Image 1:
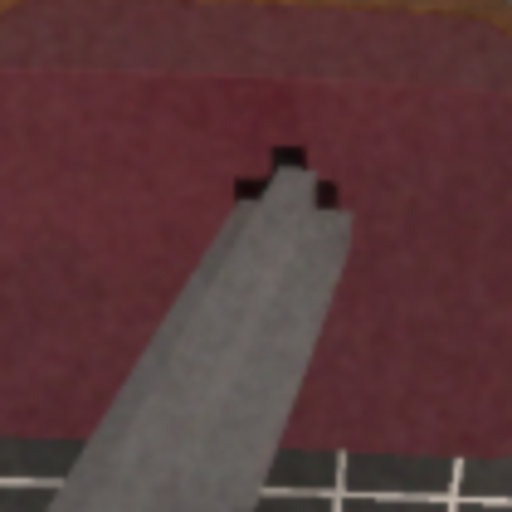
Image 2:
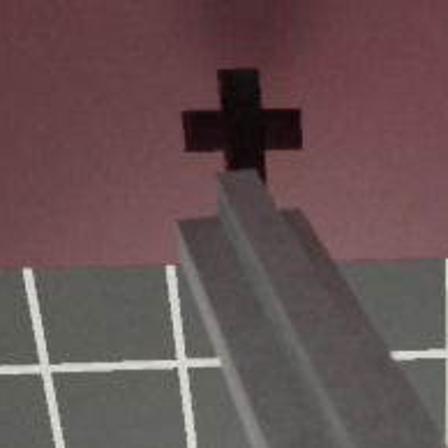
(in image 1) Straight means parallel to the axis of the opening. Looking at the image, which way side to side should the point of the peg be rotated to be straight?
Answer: Left

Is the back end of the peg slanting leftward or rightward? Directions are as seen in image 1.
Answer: It slants leftward.

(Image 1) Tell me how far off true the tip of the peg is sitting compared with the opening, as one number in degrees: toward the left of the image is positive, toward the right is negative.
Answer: -12°

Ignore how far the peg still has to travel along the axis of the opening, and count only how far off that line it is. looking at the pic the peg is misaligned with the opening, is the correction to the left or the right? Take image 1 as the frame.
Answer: to the left

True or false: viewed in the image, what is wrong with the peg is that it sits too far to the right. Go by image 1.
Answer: True

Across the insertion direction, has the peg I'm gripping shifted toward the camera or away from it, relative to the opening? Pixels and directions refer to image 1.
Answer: It has shifted toward the camera.

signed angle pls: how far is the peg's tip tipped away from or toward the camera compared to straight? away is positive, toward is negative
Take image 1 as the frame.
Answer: +2°

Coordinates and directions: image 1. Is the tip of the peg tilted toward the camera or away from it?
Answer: away

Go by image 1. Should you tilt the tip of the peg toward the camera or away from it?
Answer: toward
